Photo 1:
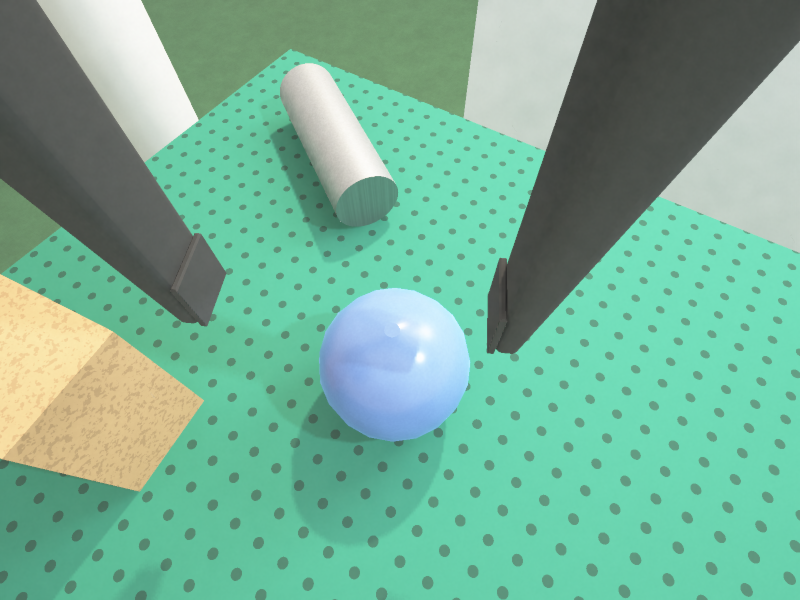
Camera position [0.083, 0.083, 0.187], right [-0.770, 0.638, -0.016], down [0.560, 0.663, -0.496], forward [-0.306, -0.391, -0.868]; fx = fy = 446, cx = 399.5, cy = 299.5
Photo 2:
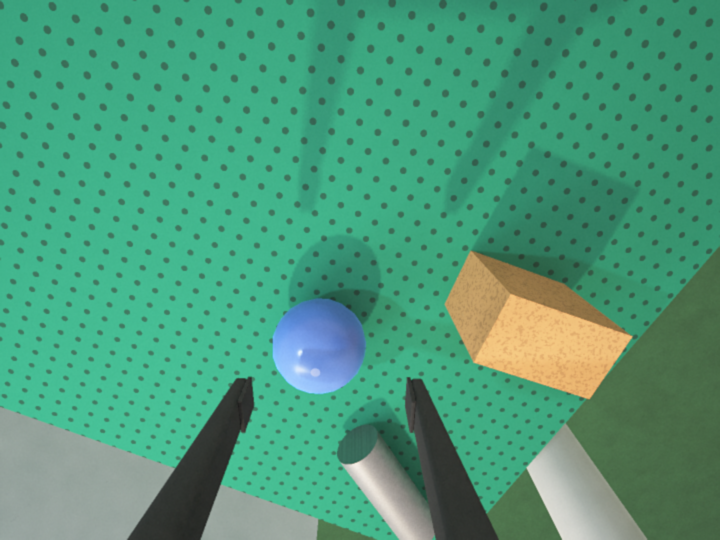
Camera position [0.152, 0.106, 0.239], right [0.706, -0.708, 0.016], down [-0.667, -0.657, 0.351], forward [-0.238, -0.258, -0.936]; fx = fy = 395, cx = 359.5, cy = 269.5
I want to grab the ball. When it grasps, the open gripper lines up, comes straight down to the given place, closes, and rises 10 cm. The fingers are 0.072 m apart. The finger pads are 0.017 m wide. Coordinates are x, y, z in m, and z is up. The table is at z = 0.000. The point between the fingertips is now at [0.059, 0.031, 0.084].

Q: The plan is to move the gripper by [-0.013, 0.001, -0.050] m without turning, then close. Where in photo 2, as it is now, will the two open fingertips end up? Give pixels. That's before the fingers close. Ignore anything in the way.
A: [258, 348] and [378, 349]

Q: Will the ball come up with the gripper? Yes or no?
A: Yes

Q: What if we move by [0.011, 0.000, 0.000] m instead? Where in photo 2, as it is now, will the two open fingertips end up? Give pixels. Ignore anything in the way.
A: [268, 376] and [422, 377]
